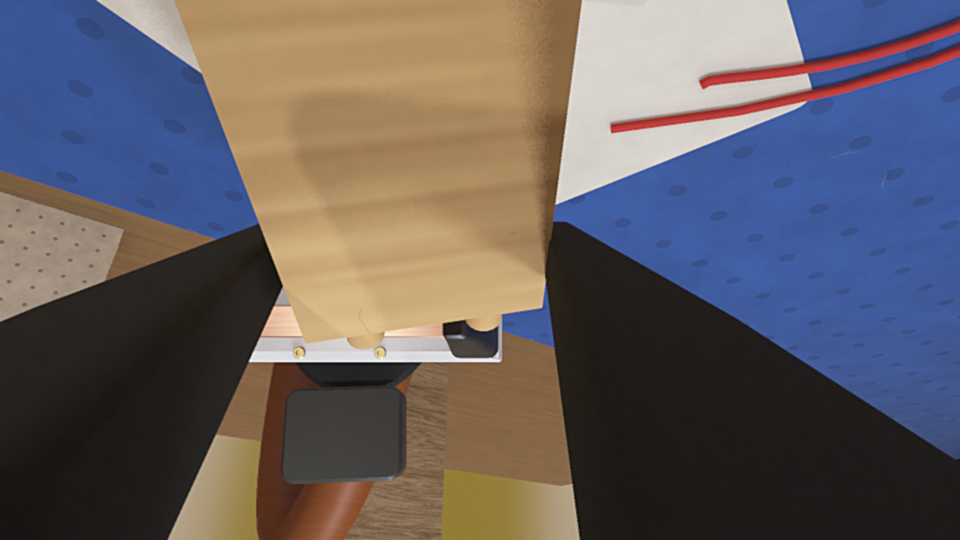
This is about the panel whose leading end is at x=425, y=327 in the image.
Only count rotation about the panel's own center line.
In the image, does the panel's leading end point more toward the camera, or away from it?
Away

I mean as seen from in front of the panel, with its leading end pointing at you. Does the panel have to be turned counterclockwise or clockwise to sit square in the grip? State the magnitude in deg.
Counterclockwise, 12°

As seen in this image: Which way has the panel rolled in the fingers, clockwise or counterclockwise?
Counterclockwise

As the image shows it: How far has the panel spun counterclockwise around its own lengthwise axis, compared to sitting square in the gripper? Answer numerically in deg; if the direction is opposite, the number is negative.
+12

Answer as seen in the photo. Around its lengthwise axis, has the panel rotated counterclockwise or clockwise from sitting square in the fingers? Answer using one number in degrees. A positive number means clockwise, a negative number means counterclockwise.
-12
